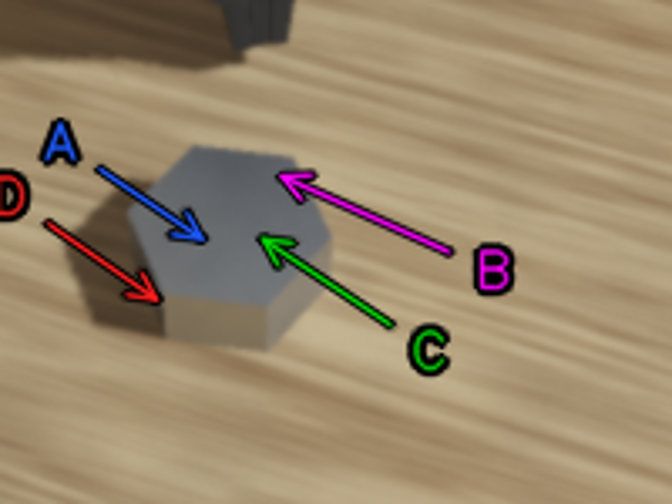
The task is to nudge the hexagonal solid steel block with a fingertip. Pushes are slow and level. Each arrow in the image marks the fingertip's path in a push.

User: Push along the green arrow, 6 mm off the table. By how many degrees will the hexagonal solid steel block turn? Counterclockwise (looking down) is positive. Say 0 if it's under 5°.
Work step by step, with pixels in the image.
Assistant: The push goes from [390, 324] to [263, 239].
In the image, it goes mostly left.
The center of mass is at [230, 247]. Projected to the push's height, it's at [230, 257].
The push's line passes above the center of mass.
Pushing left, above the center of mass, turns it counterclockwise.
Answer: 39
